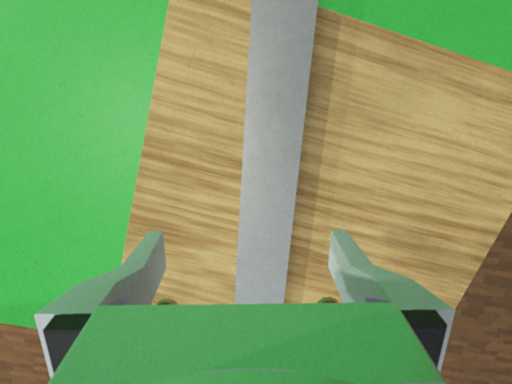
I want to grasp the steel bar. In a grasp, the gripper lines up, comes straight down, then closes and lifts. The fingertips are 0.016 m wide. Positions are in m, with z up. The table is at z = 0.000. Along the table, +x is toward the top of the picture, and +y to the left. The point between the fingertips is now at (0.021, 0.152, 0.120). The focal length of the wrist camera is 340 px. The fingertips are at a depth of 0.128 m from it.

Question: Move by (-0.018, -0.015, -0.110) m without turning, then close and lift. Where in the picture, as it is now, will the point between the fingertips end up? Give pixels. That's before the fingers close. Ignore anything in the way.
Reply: (269, 194)

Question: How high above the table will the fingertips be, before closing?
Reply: 0.010 m

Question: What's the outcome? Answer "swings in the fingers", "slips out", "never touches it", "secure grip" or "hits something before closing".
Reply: secure grip

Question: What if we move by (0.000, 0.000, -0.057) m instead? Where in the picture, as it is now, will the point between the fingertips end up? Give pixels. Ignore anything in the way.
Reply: (247, 196)
